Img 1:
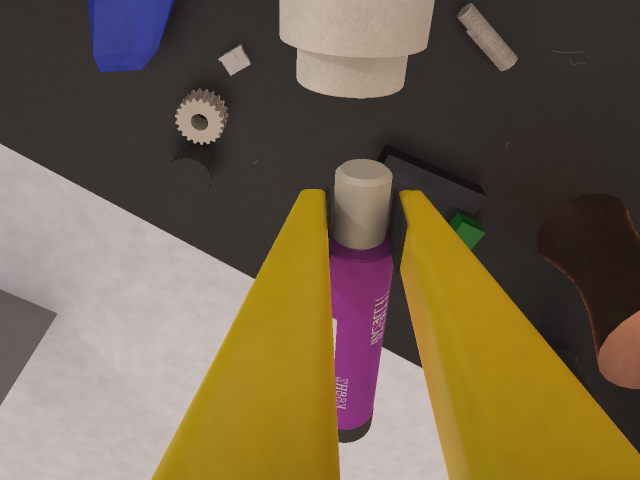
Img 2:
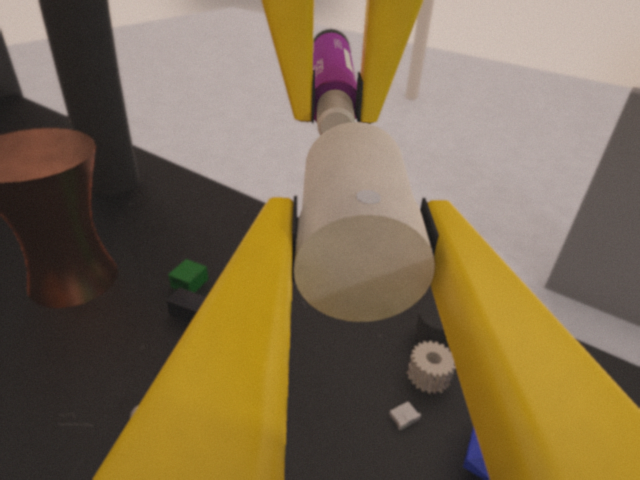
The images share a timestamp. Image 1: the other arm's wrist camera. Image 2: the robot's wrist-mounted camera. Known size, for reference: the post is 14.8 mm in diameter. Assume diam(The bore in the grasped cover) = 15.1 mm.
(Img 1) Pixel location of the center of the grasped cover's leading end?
x=350, y=81
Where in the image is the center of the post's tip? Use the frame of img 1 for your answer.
x=364, y=168
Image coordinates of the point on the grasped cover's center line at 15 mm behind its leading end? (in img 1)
x=355, y=9
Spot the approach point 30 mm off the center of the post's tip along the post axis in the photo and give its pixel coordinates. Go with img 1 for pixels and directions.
x=374, y=44
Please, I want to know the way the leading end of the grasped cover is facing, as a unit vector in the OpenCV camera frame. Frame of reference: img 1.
[-0.04, 0.81, 0.58]
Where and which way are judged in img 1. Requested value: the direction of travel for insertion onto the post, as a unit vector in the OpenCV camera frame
[-0.03, 0.82, 0.57]
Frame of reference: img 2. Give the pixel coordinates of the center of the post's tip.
x=336, y=127
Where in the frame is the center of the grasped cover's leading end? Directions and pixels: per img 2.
x=352, y=155
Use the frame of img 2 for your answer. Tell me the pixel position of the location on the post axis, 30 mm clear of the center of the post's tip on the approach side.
x=339, y=164
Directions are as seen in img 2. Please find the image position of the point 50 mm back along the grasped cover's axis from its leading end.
x=360, y=242
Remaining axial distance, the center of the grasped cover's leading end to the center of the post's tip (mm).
21.9 mm
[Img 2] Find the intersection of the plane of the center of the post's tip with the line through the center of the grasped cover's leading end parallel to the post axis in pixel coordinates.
x=349, y=129
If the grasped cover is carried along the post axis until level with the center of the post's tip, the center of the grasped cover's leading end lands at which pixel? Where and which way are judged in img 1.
x=344, y=167
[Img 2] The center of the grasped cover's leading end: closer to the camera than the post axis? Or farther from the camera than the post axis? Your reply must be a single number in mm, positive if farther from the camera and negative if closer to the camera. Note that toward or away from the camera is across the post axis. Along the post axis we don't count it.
+1.5
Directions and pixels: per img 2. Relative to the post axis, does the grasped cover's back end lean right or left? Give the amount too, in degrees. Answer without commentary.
Left, 1°
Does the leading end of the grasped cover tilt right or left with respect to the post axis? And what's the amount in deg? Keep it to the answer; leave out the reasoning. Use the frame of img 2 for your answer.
Right, 1°
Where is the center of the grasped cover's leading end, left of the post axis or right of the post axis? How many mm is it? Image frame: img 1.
Left, 5.0 mm
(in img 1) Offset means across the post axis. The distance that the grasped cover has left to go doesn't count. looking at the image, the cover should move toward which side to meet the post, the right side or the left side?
the right side
